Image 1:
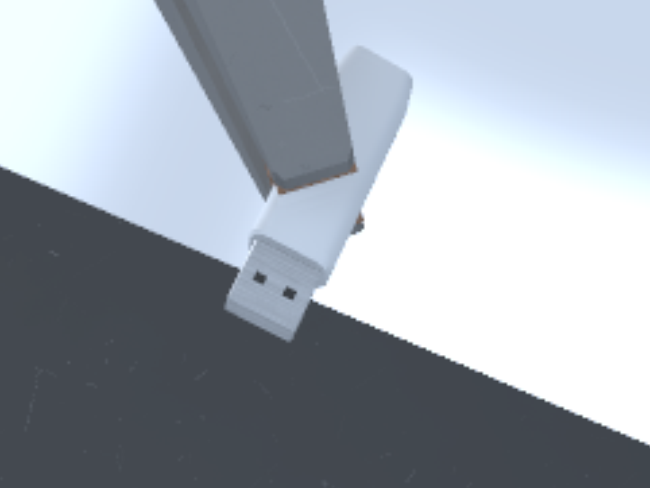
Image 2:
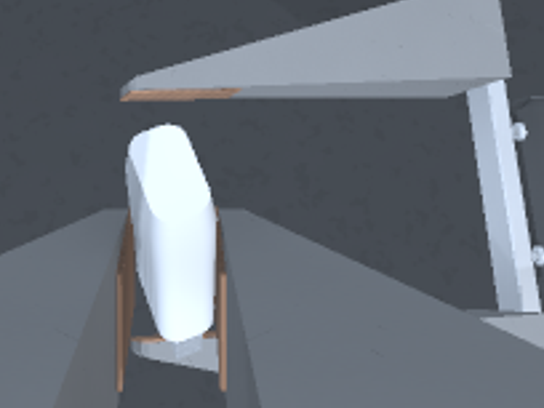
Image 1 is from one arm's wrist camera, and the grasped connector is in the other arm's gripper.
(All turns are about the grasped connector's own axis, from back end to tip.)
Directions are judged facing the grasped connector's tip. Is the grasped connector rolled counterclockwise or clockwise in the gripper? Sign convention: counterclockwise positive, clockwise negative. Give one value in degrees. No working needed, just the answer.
-21
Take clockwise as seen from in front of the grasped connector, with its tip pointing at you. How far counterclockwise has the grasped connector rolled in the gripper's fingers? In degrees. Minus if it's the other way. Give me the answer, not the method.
-21
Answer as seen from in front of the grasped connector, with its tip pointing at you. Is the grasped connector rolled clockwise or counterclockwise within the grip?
clockwise
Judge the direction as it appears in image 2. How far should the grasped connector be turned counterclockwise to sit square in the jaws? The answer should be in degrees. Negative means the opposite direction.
-21
